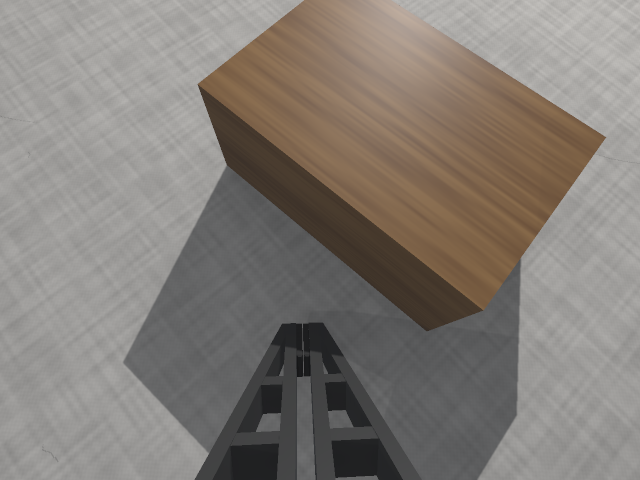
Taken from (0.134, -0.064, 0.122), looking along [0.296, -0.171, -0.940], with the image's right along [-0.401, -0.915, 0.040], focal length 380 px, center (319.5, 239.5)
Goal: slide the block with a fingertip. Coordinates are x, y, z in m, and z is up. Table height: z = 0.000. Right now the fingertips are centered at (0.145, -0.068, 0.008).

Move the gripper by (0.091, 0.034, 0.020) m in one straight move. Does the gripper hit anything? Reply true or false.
false

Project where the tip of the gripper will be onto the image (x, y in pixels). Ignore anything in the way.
(78, 85)

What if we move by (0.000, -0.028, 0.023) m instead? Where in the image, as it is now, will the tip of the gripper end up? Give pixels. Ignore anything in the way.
(407, 276)

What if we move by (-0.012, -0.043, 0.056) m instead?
(574, 259)

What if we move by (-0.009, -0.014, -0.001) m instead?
(359, 341)
